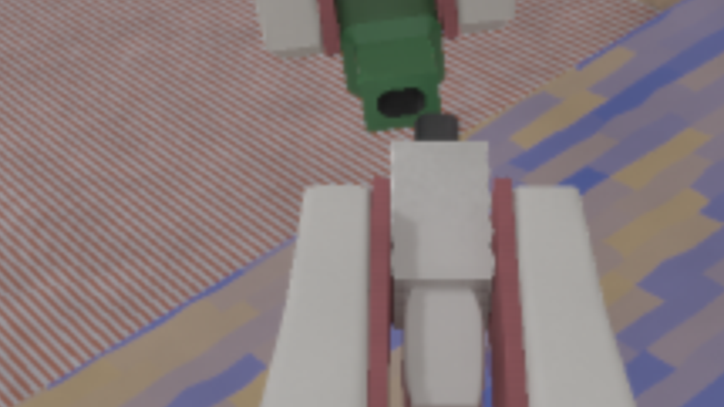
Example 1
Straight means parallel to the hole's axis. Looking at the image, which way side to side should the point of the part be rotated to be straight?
Left
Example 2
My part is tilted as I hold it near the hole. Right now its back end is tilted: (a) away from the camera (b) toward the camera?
a
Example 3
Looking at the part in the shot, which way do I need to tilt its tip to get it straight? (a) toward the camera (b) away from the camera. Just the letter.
b
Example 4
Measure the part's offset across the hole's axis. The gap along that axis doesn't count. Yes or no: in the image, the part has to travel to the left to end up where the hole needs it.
Yes
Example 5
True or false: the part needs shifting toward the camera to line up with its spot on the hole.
True
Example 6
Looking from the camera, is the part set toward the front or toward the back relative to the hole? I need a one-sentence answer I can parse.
It is set toward the back.
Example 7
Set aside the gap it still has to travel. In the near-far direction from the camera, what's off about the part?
It's too far from the camera.
